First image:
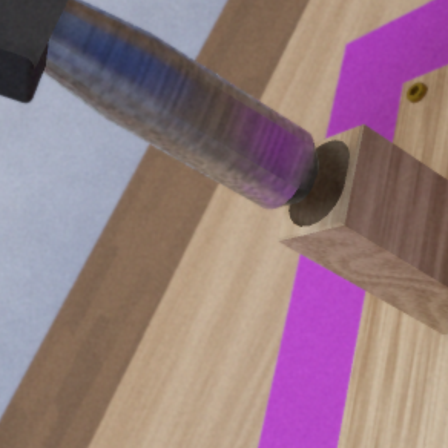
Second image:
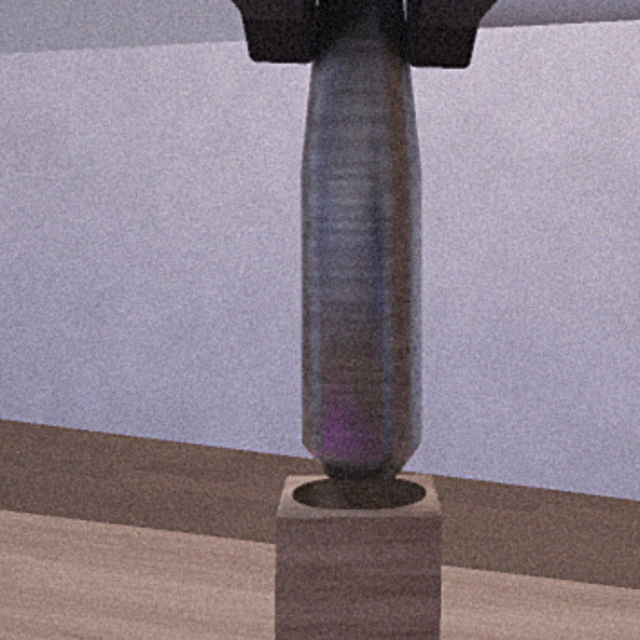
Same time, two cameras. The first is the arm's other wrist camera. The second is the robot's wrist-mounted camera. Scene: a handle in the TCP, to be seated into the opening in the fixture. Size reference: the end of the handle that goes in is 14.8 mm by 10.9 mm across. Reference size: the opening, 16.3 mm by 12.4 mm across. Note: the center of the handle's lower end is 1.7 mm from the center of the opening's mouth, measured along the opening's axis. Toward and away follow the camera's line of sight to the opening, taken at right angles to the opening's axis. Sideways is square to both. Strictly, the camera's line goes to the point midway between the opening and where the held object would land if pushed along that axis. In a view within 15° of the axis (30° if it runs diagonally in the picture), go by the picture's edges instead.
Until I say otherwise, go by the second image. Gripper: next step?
Roll the handle 13° anticlockwise, as seen from its back end. Shift the handle 2.1 mm nearer to the camera. Then push it straight in.

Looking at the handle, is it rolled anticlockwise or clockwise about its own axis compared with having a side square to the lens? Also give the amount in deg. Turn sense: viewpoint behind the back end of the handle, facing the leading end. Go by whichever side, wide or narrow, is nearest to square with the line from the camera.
12° clockwise
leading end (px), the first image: [302, 179]
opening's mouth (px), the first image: [318, 182]
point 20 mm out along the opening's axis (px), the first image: [226, 126]
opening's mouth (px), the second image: [359, 492]
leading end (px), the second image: [362, 473]
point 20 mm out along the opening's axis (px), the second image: [361, 327]
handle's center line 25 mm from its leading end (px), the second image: [361, 269]
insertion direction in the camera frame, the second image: [-0.02, 1.00, 0.05]
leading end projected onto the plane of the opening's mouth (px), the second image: [362, 487]
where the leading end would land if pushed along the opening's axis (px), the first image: [309, 184]

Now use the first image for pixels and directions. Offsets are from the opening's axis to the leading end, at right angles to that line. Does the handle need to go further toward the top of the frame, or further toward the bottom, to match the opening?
Further toward the top

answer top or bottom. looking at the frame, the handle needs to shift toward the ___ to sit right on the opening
top
